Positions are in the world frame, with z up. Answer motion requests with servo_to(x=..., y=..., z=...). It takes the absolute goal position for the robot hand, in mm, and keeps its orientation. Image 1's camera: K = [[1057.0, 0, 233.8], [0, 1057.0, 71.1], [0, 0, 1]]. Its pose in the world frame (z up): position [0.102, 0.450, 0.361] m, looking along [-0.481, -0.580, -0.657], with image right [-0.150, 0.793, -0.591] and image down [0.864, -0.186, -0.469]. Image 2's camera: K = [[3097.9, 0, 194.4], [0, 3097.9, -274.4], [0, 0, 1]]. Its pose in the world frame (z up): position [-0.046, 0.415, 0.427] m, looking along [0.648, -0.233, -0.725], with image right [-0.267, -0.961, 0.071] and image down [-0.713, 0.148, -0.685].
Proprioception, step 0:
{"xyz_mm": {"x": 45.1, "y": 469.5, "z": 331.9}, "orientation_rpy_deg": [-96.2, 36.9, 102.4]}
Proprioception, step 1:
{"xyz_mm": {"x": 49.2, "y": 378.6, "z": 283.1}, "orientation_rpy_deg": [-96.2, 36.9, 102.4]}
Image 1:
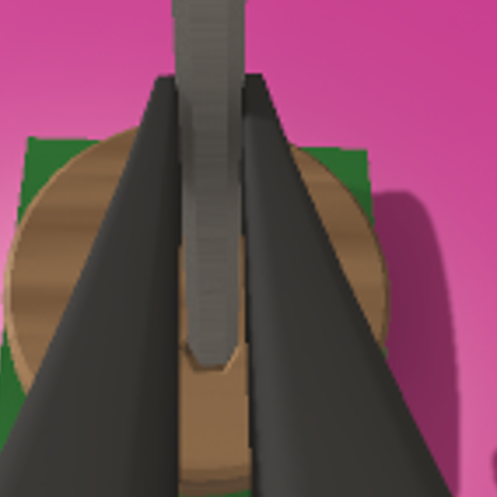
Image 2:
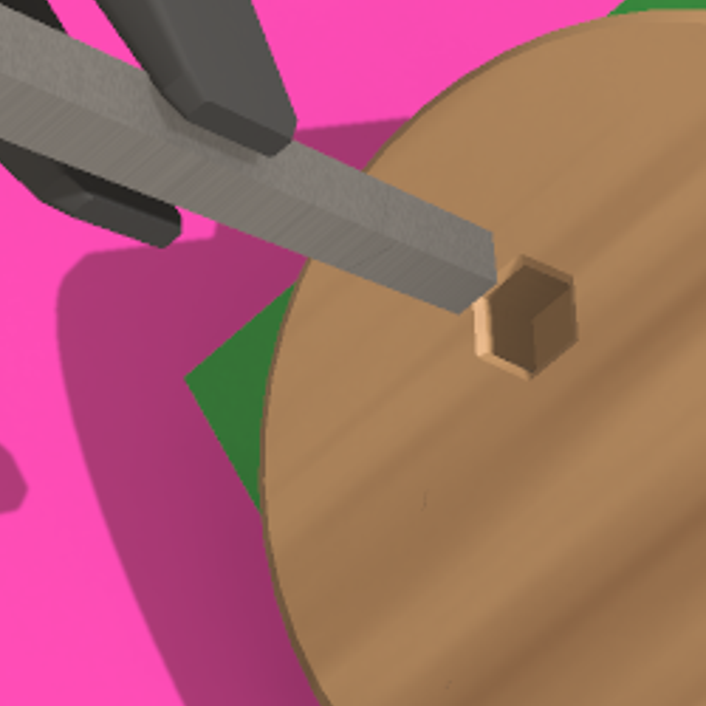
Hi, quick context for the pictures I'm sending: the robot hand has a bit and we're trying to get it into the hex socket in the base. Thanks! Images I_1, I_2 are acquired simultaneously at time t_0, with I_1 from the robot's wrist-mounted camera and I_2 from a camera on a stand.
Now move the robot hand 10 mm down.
servo_to(x=49.2, y=378.6, z=273.1)
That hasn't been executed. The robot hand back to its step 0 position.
servo_to(x=45.1, y=469.5, z=331.9)
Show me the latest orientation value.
[-96.2, 36.9, 102.4]
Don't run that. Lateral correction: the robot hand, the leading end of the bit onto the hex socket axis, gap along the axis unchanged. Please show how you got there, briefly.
Now at {"x": 49.2, "y": 378.6, "z": 283.1}
Move by {"x": -2.7, "y": -0.5, "z": 0.0}
x: 49.2 - 2.7 = 46.5
y: 378.6 - 0.5 = 378.1
z: 283.1 + 0.0 = 283.1
=> servo_to(x=46.5, y=378.1, z=283.1)
